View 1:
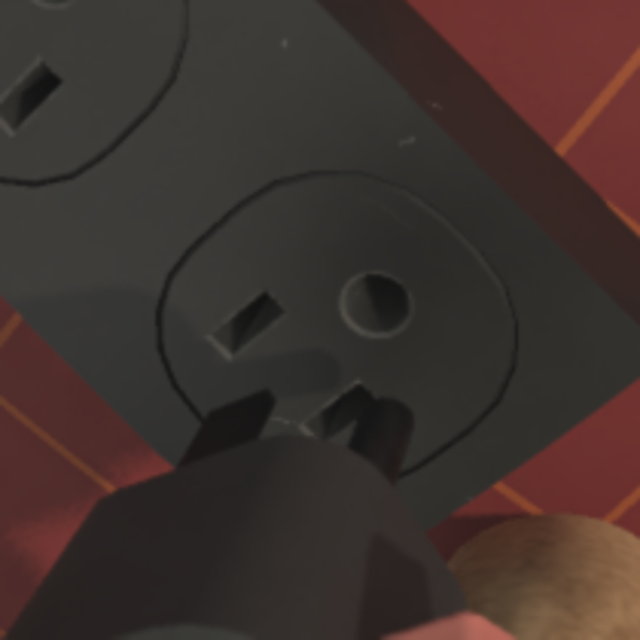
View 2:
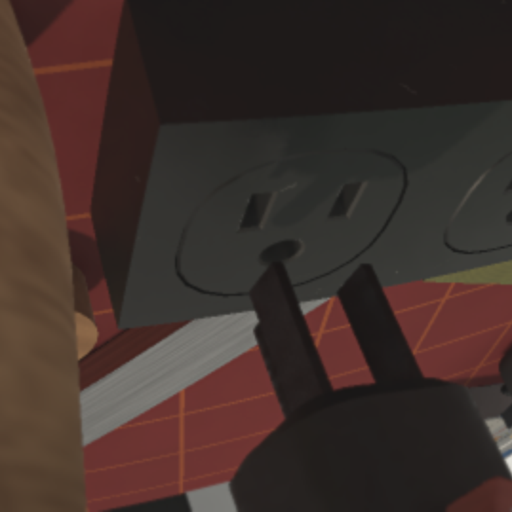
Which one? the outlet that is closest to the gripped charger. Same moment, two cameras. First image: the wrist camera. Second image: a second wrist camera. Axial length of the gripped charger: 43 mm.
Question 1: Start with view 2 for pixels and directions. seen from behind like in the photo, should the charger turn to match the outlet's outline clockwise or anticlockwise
anticlockwise
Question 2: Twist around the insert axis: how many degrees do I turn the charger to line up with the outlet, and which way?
13.9°, counterclockwise
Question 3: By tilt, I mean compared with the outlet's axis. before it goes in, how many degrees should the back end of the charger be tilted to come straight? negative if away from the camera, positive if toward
-2.5°
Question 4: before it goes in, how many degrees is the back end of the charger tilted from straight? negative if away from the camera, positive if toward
+2.5°
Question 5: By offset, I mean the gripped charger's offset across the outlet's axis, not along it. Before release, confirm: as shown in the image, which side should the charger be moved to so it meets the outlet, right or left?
Right
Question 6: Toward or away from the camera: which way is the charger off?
Toward the camera
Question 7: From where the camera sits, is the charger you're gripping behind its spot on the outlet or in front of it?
In front
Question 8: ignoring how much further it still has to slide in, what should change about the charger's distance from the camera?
make it farther
